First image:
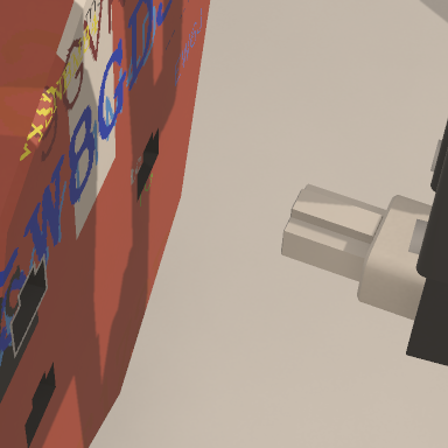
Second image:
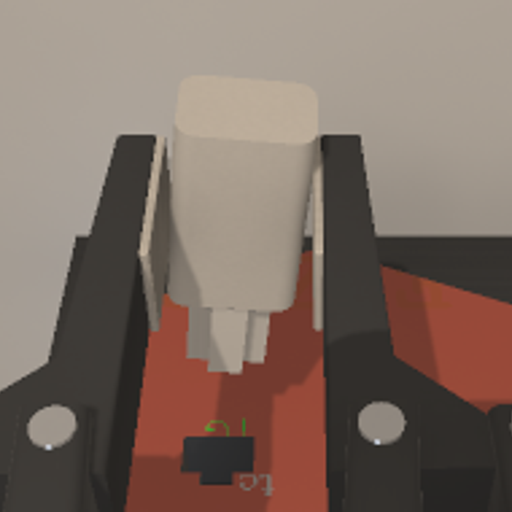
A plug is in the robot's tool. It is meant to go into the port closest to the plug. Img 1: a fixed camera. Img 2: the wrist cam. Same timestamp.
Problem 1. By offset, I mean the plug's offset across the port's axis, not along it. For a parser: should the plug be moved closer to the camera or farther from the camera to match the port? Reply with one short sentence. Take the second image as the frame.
It should be moved closer to the camera.

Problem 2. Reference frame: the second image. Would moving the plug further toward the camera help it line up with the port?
Yes

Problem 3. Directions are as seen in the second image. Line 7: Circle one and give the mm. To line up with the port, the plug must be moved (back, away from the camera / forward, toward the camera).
Forward, toward the camera, 1.3 mm

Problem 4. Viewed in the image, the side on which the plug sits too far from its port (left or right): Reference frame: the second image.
Right

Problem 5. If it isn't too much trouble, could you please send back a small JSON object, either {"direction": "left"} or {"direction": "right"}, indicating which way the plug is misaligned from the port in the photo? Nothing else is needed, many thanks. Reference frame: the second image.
{"direction": "right"}

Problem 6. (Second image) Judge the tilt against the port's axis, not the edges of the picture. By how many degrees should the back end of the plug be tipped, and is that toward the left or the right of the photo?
6.1°, toward the left.

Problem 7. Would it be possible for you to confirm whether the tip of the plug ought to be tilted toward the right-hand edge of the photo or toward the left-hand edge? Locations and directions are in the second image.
It ought to be tilted toward the right-hand edge.
